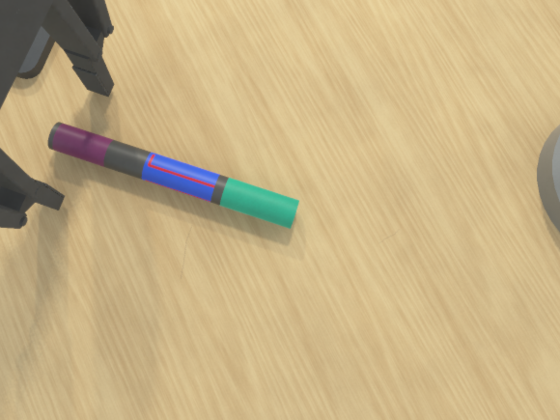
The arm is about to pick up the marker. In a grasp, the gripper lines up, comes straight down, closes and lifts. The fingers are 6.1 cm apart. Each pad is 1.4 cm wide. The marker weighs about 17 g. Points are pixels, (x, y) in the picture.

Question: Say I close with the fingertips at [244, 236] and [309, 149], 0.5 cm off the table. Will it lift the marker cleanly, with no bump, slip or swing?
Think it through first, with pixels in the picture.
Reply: Way in: clear.
The fingers overlap it by 1.2 cm from their tips.
Width at the pads: 2.2 cm
Once gripped, the pads press on it head-on.
Weight: about 17 g
Center of mass: [173, 174], 5.4 cm horizontally from the middle of where it's gripped
The pads can hold that.
Answer: Yes.
